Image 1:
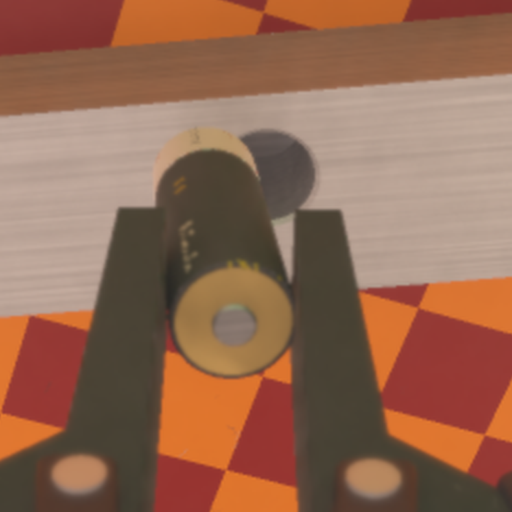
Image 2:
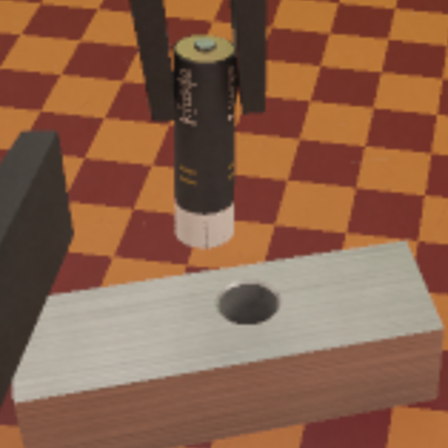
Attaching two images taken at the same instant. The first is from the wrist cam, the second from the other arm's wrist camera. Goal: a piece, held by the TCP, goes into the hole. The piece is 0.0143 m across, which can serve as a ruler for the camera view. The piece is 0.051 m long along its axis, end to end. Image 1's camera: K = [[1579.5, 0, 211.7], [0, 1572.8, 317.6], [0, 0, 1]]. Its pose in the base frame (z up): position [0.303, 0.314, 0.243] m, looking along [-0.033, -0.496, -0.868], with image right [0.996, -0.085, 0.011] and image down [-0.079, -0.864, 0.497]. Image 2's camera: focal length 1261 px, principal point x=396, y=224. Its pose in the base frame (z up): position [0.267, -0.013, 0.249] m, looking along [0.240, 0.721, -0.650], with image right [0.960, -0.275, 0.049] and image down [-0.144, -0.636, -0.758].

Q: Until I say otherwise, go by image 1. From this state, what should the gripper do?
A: Swing the piece's tail end 4 degrees left and 6 degrees away from the camera, pivoting on its tip. Move the piece 8.9 mm right and 8.9 mm away from the camera. Then slide it straight in.
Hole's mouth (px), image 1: x=266, y=178
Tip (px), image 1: x=204, y=175
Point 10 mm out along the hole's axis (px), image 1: x=268, y=207
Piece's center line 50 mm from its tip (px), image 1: x=233, y=322
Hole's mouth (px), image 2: x=248, y=301
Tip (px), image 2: x=204, y=232
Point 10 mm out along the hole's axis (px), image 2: x=247, y=272
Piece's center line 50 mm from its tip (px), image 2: x=204, y=48
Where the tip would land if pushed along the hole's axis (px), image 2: x=207, y=282
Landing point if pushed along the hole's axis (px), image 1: x=203, y=127
